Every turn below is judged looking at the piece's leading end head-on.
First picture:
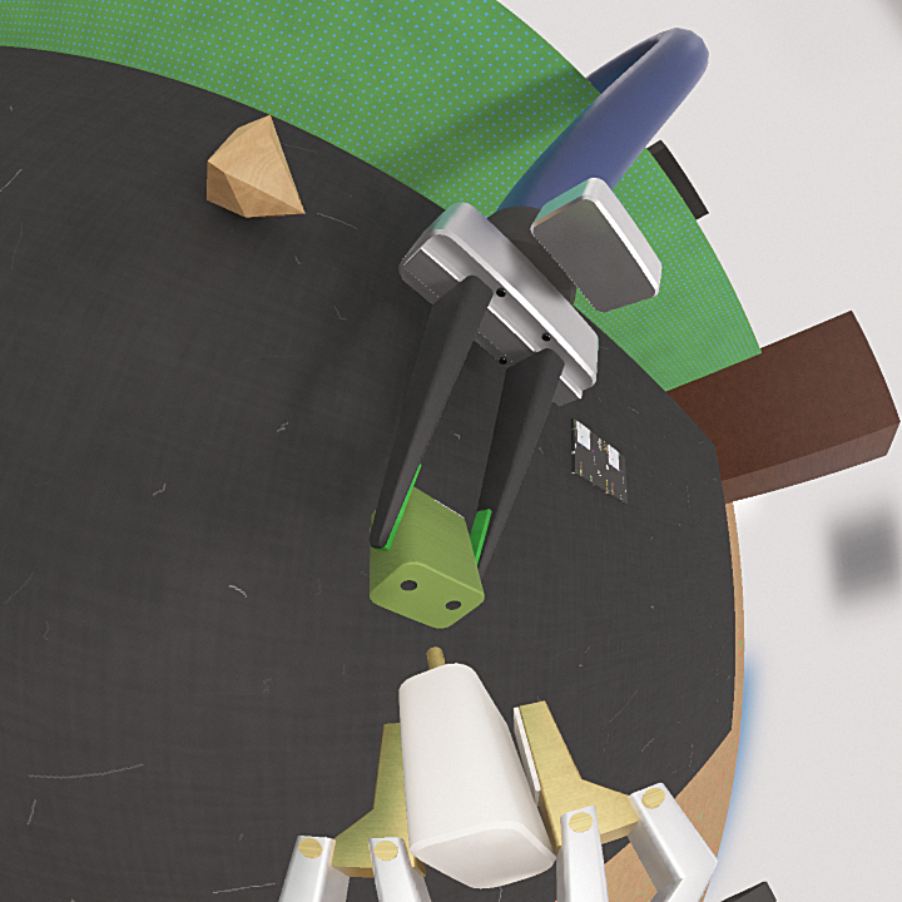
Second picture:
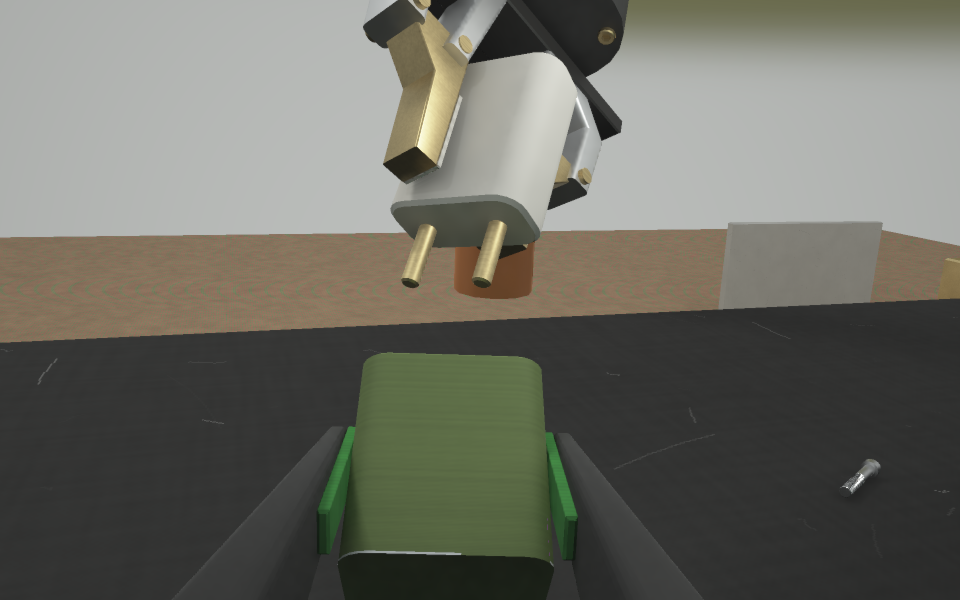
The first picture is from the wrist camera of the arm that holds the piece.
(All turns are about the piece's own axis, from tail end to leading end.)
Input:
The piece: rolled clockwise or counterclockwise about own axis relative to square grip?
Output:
Clockwise
